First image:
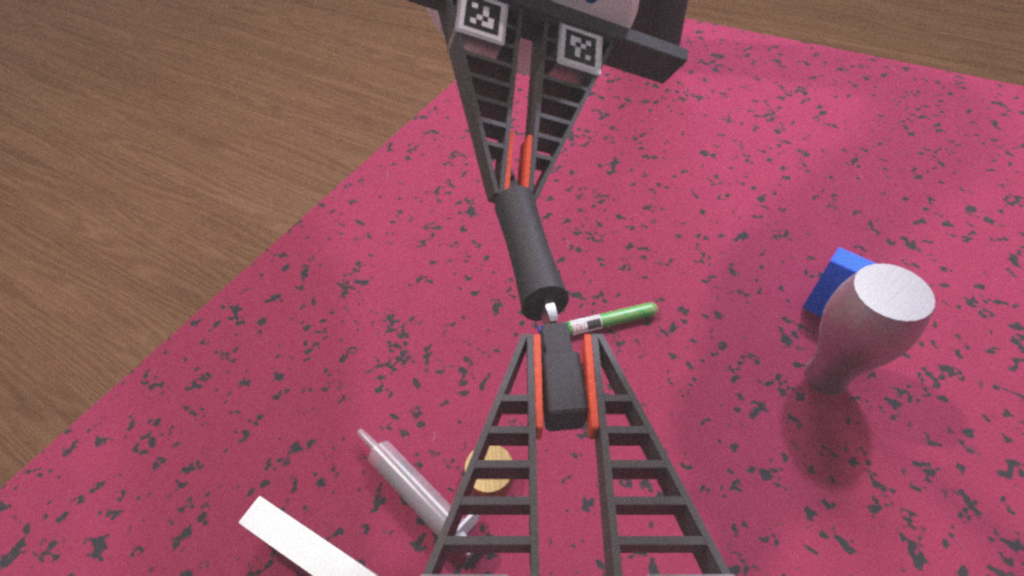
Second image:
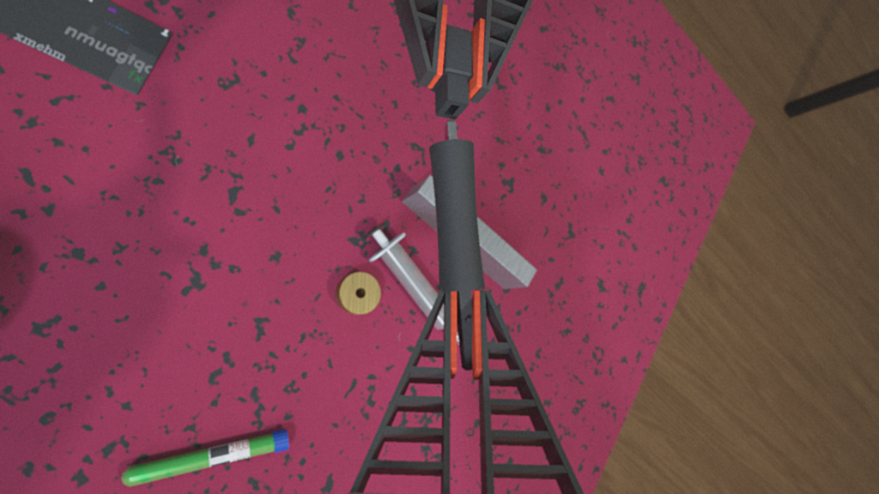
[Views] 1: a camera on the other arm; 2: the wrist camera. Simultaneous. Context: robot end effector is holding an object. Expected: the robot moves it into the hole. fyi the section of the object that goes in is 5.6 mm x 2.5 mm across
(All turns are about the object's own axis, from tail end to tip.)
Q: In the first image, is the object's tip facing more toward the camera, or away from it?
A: Toward
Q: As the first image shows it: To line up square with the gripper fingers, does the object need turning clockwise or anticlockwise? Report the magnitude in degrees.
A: 8° clockwise
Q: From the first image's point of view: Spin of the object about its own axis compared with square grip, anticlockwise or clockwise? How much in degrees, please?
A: 8° anticlockwise
